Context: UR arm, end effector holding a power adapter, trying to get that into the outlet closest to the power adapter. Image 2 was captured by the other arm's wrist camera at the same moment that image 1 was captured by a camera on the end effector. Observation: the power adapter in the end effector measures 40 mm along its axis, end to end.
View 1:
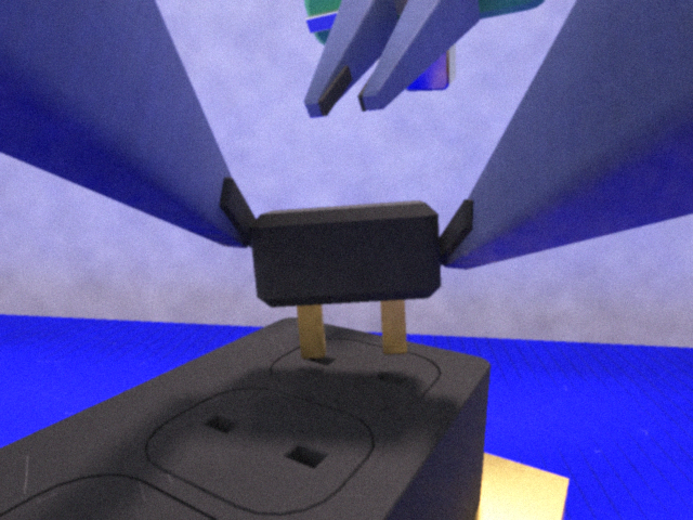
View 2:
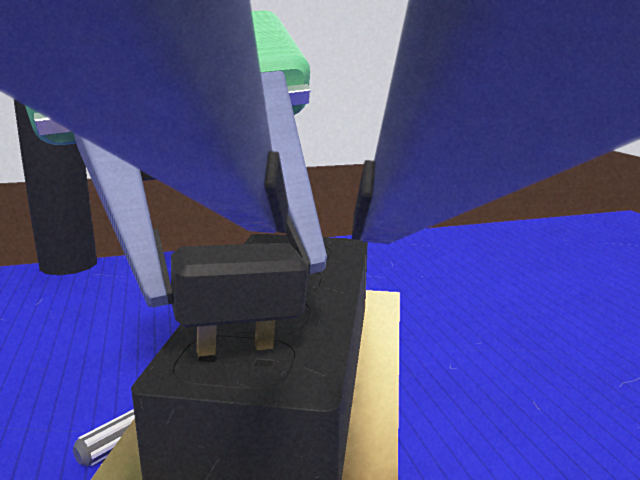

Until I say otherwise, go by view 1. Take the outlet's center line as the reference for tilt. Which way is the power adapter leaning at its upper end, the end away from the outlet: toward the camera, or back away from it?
Back away from it
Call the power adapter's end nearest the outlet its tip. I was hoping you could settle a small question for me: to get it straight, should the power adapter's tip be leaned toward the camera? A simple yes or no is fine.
No
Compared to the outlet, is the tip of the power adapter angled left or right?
Right.
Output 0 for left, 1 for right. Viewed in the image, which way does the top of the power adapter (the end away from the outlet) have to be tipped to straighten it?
1
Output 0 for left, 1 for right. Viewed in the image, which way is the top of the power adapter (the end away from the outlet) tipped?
0
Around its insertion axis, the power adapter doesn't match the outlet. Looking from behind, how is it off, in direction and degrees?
Counter-clockwise by 28°
